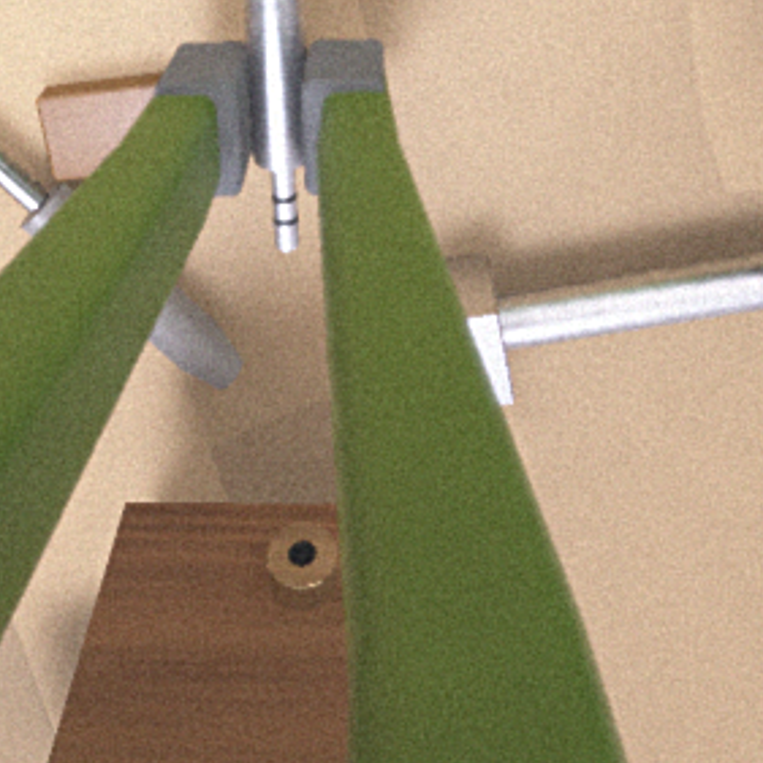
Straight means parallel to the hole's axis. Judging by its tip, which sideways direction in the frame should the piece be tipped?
Left
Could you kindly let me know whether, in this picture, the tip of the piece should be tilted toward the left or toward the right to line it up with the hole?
The tip should be tilted toward the left.
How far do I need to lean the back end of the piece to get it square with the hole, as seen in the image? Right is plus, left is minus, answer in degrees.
2°
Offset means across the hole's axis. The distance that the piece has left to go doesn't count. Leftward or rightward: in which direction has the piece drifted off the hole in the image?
Leftward
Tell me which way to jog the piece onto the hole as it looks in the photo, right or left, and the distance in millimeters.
Right, 1.1 millimeters
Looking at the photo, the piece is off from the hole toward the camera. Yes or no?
No
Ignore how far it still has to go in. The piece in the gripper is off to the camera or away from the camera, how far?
Away from the camera, 15.4 mm.
